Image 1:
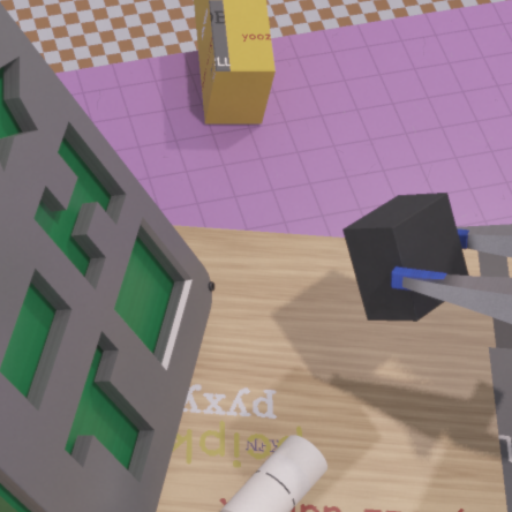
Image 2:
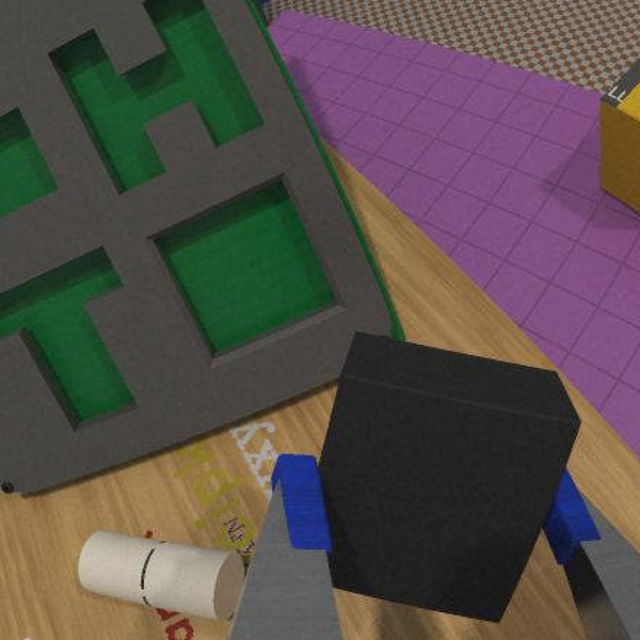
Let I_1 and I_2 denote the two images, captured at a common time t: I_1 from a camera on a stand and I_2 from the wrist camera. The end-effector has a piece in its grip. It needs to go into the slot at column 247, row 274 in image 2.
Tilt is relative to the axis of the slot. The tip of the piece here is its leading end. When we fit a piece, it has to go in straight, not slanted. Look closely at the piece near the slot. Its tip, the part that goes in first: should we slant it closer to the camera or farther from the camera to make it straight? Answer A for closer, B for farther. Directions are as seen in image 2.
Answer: A
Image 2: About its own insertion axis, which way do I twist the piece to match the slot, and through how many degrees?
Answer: Counterclockwise, through 34 degrees.
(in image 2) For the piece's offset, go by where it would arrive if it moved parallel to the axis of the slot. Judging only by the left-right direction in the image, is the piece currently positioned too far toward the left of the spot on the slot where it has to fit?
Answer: No
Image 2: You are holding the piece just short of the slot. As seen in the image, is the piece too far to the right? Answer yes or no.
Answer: Yes
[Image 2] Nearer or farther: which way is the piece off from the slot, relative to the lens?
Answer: Farther
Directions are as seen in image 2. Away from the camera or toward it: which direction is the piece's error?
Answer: Away from the camera.
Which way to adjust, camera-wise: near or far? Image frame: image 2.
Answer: Near.
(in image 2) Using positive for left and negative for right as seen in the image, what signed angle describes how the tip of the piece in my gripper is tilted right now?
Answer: -12°
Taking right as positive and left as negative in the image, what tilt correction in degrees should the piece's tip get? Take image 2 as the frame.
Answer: -12°
